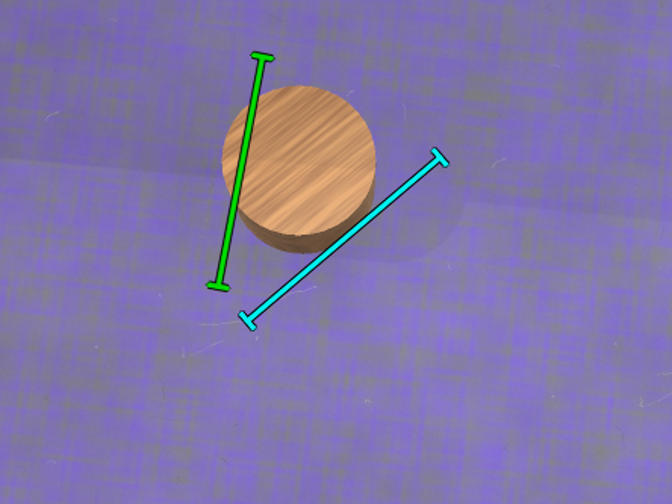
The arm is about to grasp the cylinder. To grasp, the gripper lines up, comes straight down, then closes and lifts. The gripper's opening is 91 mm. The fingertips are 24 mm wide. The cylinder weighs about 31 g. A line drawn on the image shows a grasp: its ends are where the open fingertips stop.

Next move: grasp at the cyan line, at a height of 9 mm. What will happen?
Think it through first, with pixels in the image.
Open fingertips: (247, 321) and (440, 157)
Way in: clear.
The fingers overlap it by 15 mm from their tips.
They meet a corner or a slope.
That's too steep for friction to hold.
Answer: It slips out as the fingers close.
